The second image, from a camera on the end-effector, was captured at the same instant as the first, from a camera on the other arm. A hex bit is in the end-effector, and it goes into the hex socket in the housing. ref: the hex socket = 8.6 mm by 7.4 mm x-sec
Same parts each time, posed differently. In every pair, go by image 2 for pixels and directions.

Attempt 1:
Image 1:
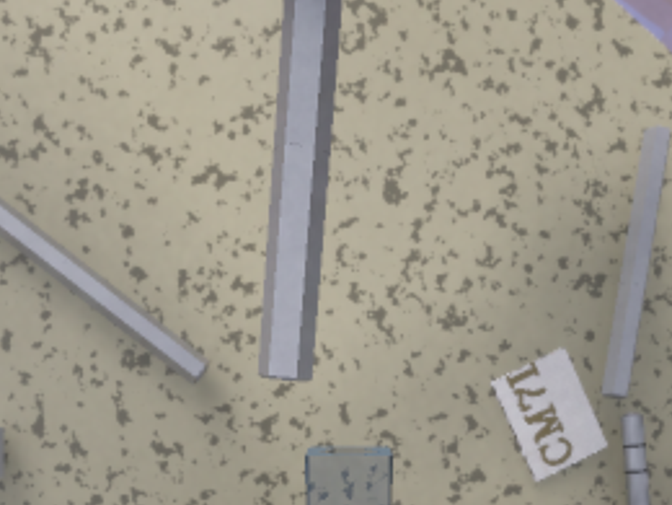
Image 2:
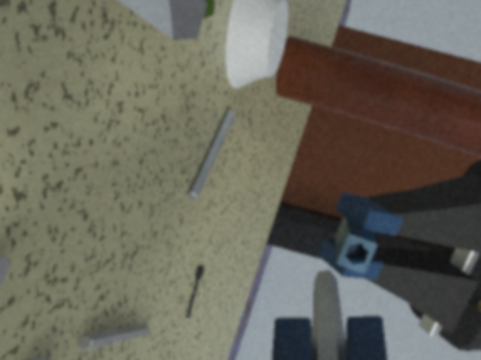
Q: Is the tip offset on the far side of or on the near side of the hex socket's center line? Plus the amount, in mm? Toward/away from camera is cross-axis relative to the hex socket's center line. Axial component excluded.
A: 4.8 mm to the far side
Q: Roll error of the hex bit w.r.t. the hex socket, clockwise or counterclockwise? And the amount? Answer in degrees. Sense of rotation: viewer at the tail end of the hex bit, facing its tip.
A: 1° clockwise

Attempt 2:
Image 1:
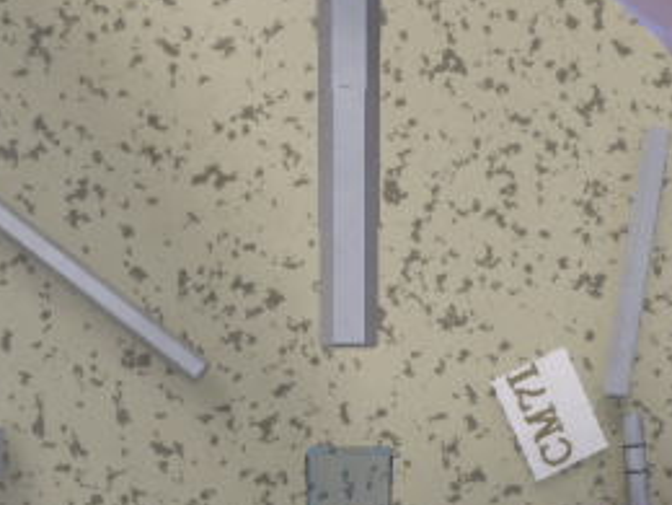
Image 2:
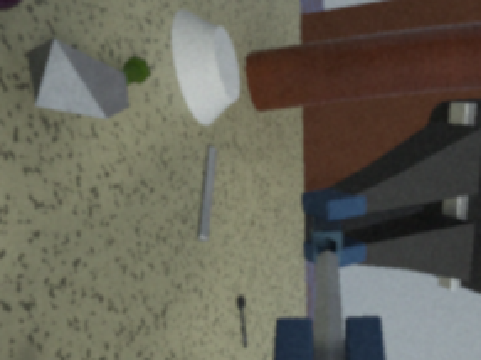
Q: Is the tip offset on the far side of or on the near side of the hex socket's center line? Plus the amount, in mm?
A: 0.0 mm
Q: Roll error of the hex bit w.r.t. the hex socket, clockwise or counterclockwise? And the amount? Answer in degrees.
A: 0°

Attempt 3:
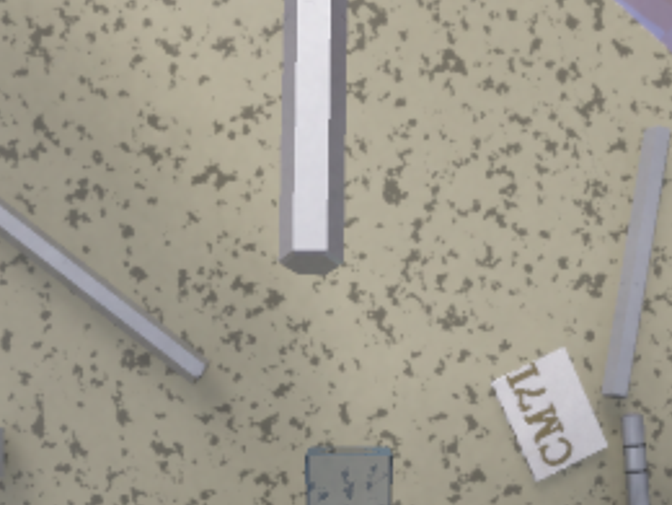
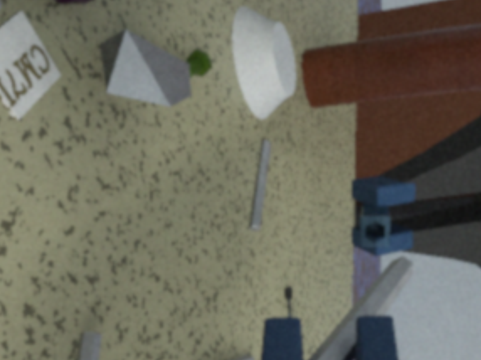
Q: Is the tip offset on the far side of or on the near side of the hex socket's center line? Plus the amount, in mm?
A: 5.4 mm to the far side
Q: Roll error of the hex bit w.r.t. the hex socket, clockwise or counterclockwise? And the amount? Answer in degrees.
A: 0°

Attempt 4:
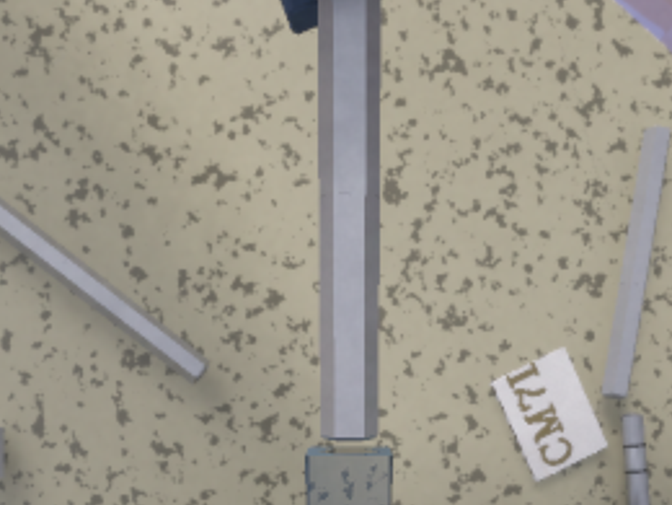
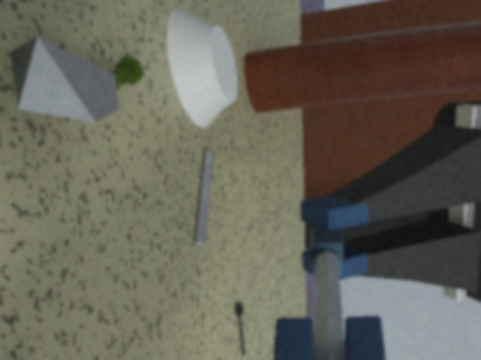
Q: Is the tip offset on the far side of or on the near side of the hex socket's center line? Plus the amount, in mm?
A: 0.1 mm to the near side
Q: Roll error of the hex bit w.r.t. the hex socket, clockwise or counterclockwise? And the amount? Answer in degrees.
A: 0°

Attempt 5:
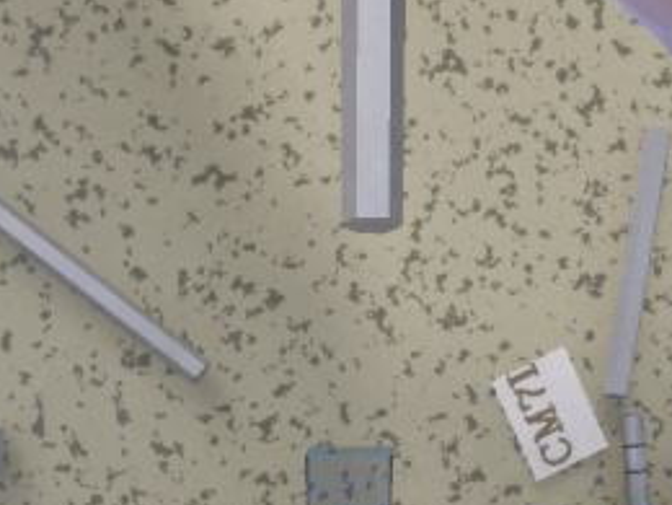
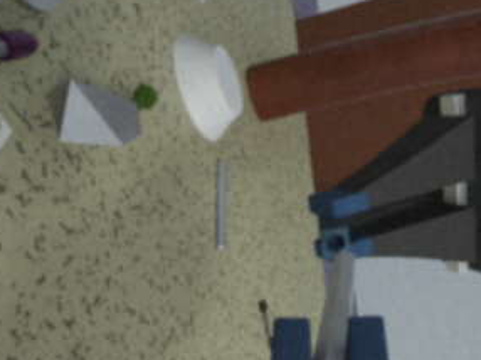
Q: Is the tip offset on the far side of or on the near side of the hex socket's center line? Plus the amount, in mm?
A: 3.1 mm to the near side
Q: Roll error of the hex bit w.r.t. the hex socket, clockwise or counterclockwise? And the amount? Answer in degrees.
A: 0°
